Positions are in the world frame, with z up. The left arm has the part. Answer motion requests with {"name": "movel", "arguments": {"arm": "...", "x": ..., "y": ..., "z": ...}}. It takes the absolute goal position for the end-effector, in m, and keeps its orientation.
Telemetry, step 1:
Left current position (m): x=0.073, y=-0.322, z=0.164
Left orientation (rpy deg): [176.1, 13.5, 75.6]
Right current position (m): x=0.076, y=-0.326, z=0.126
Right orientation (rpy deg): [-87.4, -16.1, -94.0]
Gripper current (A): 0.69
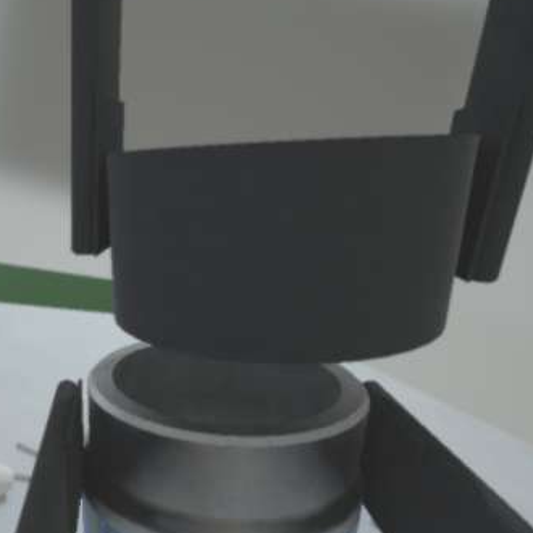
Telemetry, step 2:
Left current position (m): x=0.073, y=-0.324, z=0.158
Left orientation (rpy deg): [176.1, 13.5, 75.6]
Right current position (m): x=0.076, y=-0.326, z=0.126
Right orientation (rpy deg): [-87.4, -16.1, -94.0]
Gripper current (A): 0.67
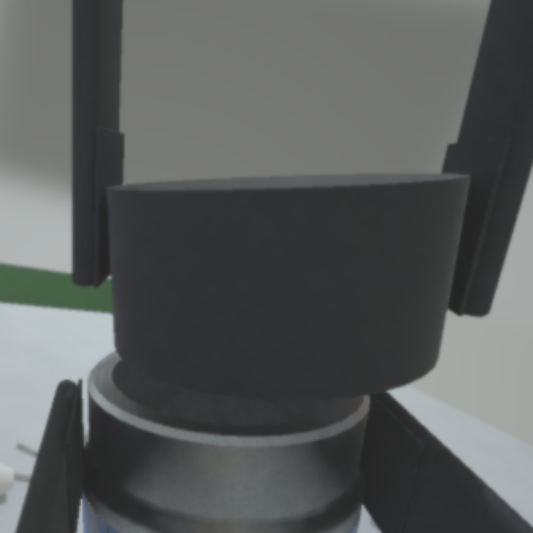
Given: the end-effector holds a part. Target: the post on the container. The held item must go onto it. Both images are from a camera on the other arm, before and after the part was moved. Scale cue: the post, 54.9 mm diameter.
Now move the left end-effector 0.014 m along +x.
{"name": "movel", "arguments": {"arm": "left", "x": 0.087, "y": -0.324, "z": 0.158}}
